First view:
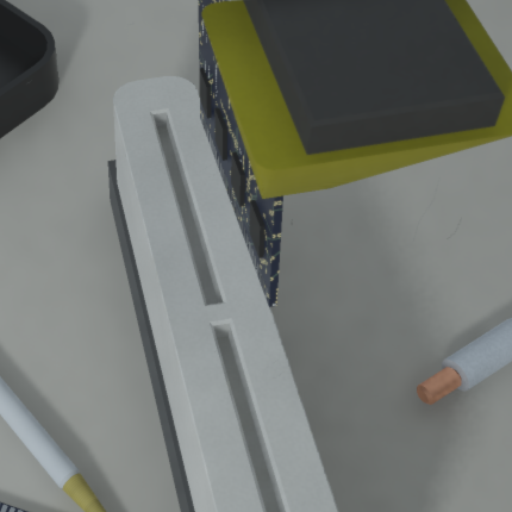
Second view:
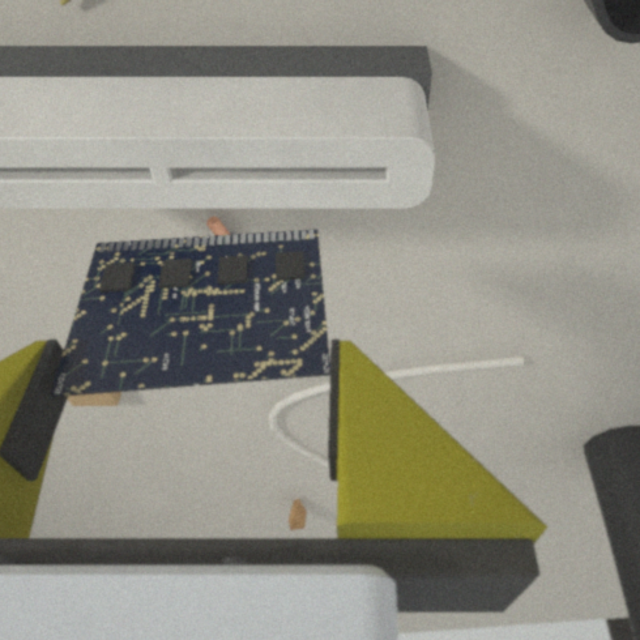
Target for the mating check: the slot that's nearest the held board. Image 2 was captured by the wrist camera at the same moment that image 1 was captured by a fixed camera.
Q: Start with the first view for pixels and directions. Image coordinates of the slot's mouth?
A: (185, 199)
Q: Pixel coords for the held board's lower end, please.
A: (234, 203)
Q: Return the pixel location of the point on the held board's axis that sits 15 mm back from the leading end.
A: (235, 153)
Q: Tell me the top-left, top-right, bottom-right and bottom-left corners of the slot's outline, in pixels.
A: (152, 112), (166, 110), (223, 300), (207, 303)
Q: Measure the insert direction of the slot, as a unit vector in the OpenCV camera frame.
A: [0.10, 0.67, 0.73]
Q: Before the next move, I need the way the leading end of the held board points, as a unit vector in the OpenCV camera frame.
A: [0.13, 0.74, 0.66]
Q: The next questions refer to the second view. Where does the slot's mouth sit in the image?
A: (278, 175)
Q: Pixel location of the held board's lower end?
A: (209, 237)
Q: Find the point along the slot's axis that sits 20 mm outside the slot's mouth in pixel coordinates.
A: (272, 221)
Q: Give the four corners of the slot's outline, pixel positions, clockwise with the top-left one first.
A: (168, 169), (387, 169), (386, 180), (172, 180)
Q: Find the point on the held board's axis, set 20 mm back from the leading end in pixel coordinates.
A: (203, 290)
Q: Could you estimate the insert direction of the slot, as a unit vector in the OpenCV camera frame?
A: [0.00, -0.79, 0.62]
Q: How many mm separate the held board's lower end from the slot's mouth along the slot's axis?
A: 18.3 mm
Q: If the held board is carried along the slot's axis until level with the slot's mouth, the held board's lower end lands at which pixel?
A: (219, 195)
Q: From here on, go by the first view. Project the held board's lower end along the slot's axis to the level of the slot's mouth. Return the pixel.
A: (230, 253)
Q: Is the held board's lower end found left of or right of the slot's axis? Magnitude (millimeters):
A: right, 11.2 mm
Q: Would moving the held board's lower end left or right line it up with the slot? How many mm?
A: left, 11.2 mm
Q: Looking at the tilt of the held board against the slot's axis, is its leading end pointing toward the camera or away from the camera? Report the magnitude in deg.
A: toward, 5 deg
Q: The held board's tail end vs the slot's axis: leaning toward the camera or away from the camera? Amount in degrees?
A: away, 5 deg
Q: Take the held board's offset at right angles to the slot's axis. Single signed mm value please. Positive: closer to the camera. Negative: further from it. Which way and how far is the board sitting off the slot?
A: 15.1
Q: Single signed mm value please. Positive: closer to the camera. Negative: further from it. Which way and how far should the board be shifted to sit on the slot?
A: -15.1
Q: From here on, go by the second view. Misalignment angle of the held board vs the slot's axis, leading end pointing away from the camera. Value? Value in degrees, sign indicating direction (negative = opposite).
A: 3
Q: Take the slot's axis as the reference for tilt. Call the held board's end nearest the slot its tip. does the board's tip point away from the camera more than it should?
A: yes
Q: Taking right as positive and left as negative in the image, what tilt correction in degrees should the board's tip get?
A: 5°
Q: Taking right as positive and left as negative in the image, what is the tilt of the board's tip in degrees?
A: -5°
